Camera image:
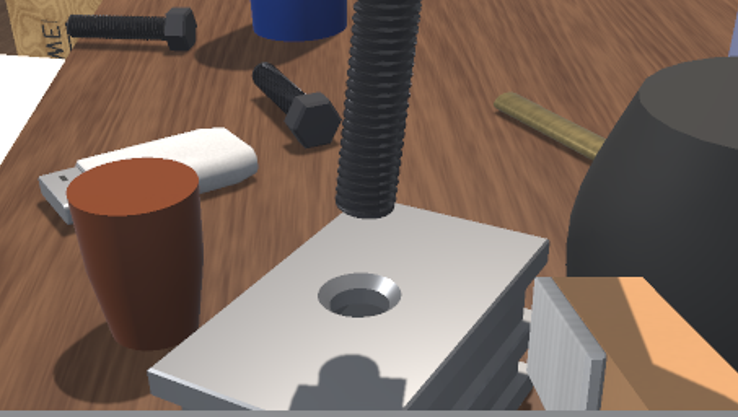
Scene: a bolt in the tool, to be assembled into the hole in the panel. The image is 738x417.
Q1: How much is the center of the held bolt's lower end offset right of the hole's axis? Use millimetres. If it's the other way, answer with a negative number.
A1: 0.9
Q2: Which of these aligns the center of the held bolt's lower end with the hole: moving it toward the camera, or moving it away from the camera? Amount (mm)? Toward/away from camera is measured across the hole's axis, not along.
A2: Away, 9.9 mm
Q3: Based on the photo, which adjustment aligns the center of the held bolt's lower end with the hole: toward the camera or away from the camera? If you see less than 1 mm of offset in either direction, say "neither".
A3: Away
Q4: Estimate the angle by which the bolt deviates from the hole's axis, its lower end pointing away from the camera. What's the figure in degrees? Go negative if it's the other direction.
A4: 1
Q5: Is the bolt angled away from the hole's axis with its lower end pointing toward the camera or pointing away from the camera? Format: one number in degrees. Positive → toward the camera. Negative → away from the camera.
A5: -1
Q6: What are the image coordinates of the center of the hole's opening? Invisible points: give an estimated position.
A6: [359, 294]
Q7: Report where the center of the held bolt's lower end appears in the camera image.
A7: [364, 205]
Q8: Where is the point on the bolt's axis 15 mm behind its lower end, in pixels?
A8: [377, 94]
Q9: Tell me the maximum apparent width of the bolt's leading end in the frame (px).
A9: 59 px
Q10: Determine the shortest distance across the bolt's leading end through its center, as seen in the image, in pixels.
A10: 28 px
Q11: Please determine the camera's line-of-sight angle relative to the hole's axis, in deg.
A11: 58°
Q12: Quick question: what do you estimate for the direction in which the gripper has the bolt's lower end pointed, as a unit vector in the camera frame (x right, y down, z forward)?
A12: [-0.07, 0.79, 0.61]
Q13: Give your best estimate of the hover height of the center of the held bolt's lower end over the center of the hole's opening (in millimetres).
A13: 19.7 mm
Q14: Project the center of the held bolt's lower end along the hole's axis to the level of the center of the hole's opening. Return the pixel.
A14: [366, 331]
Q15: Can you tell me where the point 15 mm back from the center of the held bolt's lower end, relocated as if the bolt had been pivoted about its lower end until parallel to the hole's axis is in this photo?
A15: [363, 92]
